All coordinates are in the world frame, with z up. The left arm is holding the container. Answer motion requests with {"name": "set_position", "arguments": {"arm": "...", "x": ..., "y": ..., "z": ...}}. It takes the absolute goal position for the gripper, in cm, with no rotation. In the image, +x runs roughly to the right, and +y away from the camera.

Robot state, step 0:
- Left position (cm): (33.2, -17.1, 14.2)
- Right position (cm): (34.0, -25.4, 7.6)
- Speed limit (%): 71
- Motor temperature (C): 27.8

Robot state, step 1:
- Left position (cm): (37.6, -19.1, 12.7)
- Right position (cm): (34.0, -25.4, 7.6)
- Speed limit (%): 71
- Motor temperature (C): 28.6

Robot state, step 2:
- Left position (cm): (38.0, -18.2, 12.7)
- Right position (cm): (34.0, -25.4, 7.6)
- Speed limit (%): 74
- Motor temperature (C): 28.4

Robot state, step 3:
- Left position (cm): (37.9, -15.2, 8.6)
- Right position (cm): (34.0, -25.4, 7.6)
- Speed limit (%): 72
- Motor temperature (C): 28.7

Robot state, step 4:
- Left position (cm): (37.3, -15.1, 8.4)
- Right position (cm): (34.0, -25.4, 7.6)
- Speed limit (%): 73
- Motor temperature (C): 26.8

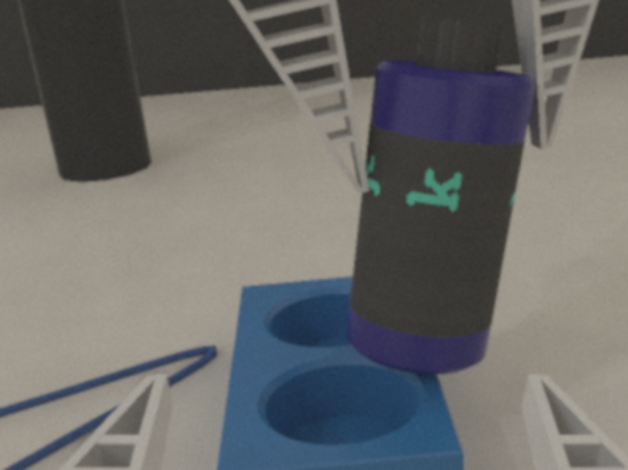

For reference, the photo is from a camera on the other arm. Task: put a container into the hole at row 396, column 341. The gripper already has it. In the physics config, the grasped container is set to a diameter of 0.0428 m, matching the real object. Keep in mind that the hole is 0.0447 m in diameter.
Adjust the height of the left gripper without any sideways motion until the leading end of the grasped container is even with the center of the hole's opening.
{"name": "set_position", "arguments": {"arm": "left", "x": 37.3, "y": -15.1, "z": 7.9}}
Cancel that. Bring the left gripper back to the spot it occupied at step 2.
{"name": "set_position", "arguments": {"arm": "left", "x": 38.0, "y": -18.2, "z": 12.7}}
